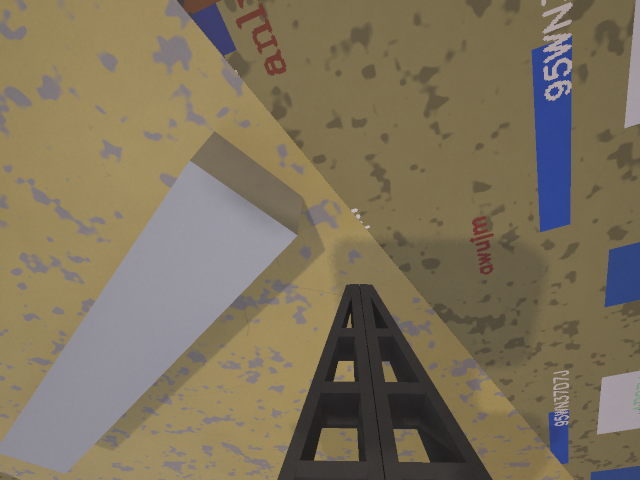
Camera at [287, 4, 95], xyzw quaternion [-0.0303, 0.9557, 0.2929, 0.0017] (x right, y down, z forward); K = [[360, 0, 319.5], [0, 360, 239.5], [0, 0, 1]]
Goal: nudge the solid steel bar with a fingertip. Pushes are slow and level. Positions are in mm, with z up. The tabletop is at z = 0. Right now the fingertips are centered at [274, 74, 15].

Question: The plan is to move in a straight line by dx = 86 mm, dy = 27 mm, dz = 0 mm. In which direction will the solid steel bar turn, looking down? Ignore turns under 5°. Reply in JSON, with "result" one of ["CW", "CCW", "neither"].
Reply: {"result": "CCW"}
